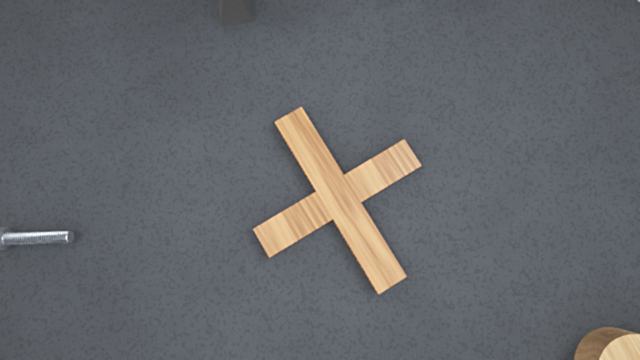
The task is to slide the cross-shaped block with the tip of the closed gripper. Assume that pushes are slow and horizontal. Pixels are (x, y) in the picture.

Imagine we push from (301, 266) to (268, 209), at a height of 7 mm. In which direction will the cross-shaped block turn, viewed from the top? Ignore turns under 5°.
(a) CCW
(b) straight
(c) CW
c
